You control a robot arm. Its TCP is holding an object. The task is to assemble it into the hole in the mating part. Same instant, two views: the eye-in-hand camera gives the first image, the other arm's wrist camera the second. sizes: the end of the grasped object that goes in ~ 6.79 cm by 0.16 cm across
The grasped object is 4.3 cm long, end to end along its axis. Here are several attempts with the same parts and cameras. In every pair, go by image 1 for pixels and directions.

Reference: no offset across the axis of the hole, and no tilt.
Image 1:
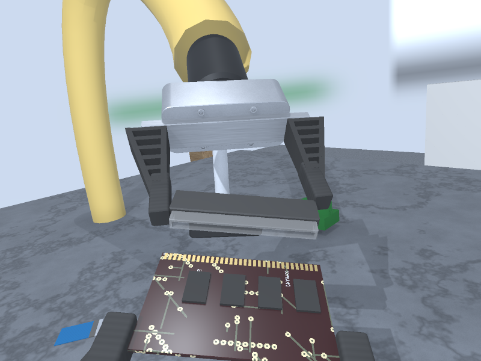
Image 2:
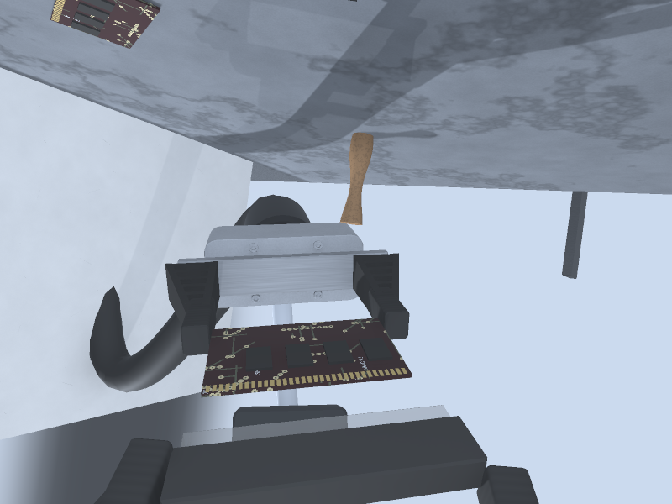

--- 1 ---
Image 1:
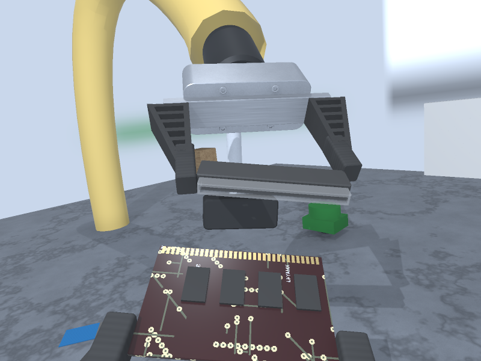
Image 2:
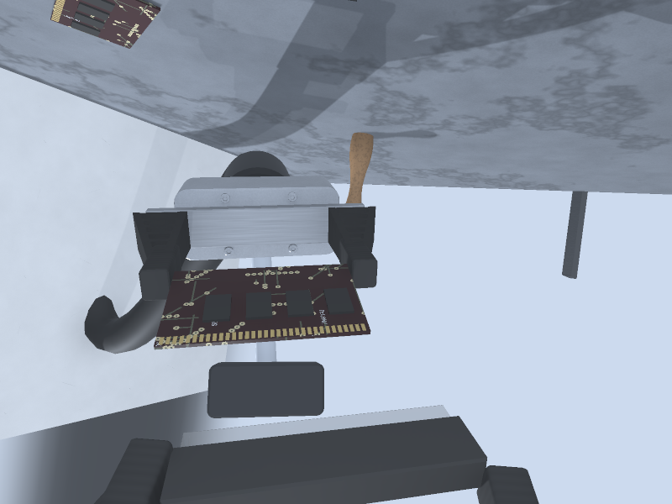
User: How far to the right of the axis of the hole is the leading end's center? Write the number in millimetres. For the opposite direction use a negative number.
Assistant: -14.4

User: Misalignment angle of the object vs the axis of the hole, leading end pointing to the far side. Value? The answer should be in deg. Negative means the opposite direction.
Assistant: -12

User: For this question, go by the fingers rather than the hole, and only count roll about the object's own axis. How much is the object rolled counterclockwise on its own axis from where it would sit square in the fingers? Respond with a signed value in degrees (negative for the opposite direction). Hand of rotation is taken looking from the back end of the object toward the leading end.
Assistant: 0

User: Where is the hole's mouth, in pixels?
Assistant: (273, 195)
